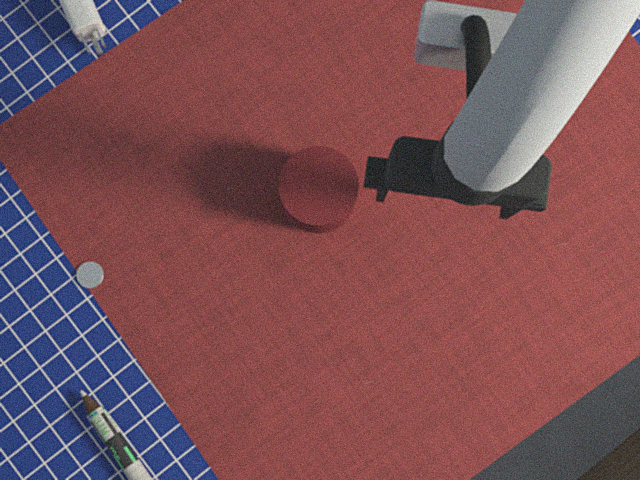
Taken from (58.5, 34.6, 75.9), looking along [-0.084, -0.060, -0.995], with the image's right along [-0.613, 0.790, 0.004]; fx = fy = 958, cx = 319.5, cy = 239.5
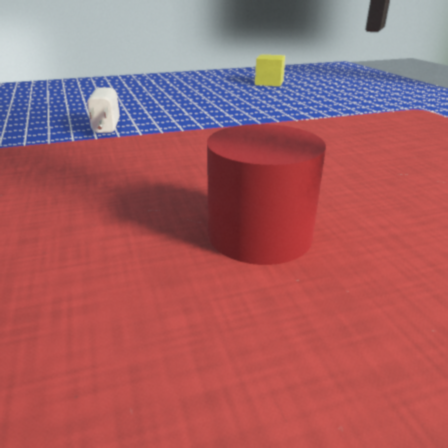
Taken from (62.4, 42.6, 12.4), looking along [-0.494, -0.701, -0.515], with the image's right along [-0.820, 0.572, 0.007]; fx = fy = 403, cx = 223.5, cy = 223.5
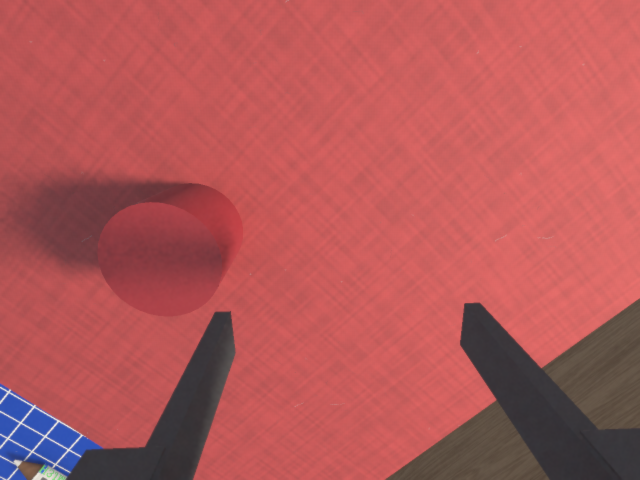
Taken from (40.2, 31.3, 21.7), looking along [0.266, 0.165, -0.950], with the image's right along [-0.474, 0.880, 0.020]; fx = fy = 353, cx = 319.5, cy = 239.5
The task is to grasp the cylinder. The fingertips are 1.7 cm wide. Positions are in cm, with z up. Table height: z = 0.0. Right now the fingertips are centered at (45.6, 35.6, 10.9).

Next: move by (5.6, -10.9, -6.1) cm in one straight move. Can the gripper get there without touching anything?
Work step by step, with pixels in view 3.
Path of the gripper's tip: (347, 327) to (95, 259)
Height above the table: 10.9 cm to 4.8 cm
After 12.2 cm, a finger hits the cylinder at (208, 276).
Answer: No
